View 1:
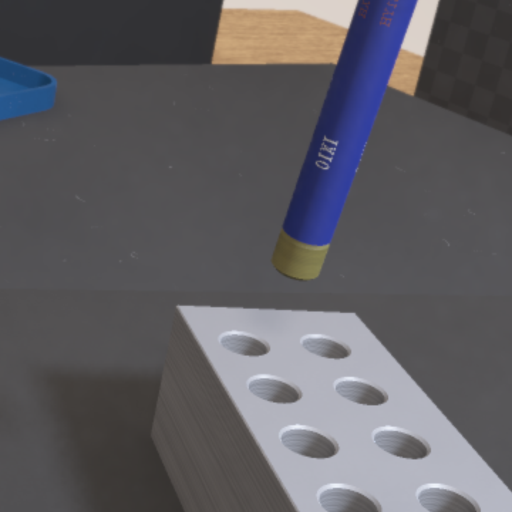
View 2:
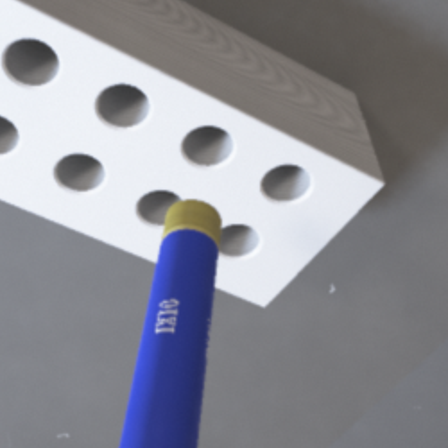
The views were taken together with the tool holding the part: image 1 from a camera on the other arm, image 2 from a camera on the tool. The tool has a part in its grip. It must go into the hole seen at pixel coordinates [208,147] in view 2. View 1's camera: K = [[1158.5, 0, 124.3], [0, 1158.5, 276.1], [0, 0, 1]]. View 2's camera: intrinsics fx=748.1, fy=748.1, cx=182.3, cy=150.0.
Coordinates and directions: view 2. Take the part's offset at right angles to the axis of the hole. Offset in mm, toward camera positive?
9 mm
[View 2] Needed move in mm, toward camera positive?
-9 mm
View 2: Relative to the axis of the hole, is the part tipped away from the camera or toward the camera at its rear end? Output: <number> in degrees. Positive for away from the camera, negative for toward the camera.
-1
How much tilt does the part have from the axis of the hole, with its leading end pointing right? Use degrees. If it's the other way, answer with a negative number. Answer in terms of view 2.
7
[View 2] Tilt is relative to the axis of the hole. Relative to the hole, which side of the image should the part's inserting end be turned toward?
Left
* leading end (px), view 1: (293, 270)
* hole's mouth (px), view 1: (274, 388)
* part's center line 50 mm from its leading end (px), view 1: (375, 35)
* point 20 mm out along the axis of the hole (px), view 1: (293, 307)
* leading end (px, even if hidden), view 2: (194, 216)
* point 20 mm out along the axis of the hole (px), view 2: (211, 208)
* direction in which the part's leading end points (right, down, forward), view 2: [0.12, -0.59, 0.80]
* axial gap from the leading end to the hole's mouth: 32 mm
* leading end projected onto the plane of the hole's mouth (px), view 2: (192, 115)
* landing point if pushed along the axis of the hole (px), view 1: (261, 405)
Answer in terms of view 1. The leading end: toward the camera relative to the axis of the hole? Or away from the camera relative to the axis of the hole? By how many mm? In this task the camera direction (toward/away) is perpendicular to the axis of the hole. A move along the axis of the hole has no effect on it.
toward, 9 mm
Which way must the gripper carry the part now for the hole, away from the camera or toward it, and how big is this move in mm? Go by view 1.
Away from the camera, 9 mm.
